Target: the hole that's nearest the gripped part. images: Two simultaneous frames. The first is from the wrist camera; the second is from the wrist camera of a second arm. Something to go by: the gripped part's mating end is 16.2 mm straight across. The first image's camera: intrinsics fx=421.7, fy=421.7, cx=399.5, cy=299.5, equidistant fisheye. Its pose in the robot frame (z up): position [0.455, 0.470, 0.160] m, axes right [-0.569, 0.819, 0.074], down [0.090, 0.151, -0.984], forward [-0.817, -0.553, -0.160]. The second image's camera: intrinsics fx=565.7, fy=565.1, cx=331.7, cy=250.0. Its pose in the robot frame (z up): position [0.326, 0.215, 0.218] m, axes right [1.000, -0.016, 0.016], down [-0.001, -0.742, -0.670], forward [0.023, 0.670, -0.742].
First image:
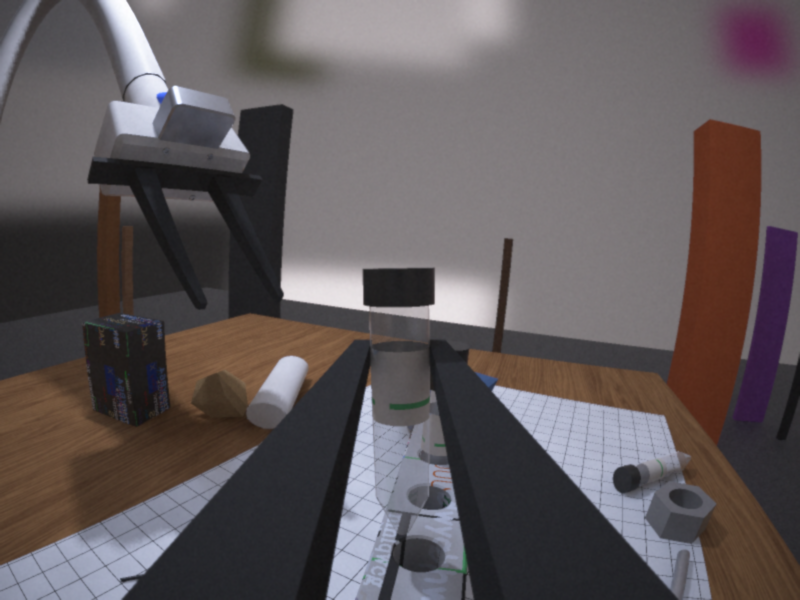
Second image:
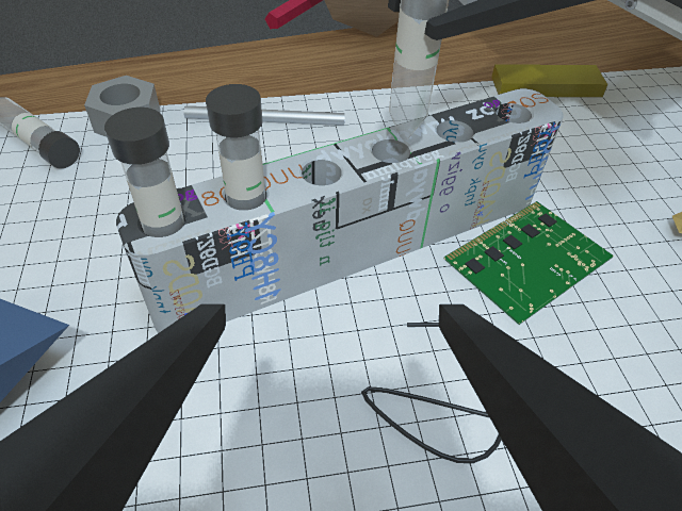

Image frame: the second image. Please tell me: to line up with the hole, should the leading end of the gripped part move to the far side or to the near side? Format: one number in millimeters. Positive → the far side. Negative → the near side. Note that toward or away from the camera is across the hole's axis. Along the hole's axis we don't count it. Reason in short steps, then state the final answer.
The second image: tip at x=404, y=136, hole at x=391, y=149
The first image: tip at x=402, y=531, hole at x=419, y=552
Let g be the gap along the axis, d the offset away from the second image's camera, and s the offset to the right in the second image
s ≈ 5.2 mm
In the second image it looks 6.0 mm out along the axis: 0.79 g + 0.61 d - 0.01 s = 6.0
In the first image it looks 6.4 mm out along the axis: 0.73 g - 0.41 d - 0.55 s = 6.4
Solving: g = 10.6 mm, d = -3.8 mm
Final answer: +3.8
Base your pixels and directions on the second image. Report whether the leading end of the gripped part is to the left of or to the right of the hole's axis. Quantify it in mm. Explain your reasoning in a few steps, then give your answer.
Tip at x=404, y=136, hole at x=391, y=149
Gap along the axis ≈ 10.5 mm
Pushed straight in, it lands at x=402, y=156
Its miss has a component of 11.6 px right
Scale that way ≈ 2.23 px/mm
Offset = 11.6 / 2.23 = 5.2 mm
Final answer: 5.2 mm right
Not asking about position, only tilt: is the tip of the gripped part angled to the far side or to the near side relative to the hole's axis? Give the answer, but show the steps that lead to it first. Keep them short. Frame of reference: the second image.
Tip at x=404, y=136
50 mm back along its center line: x=419, y=34
If it were straight, that would be at x=419, y=25
The difference has a component of 7.7 px to the near side
At about 1.3 px/mm, that's 7.7 / 1.3 = 5.9 mm
Its upper end leans asin(5.9 / 50) = 7° that way, so its tip points to the far side
Final answer: far side
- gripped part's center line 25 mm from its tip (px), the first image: x=401, y=464
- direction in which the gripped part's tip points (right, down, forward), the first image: [0.02, 1.00, 0.08]
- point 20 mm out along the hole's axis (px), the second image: x=395, y=111
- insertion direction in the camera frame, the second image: [-0.02, 0.67, 0.74]
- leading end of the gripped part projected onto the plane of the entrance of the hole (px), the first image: x=400, y=554
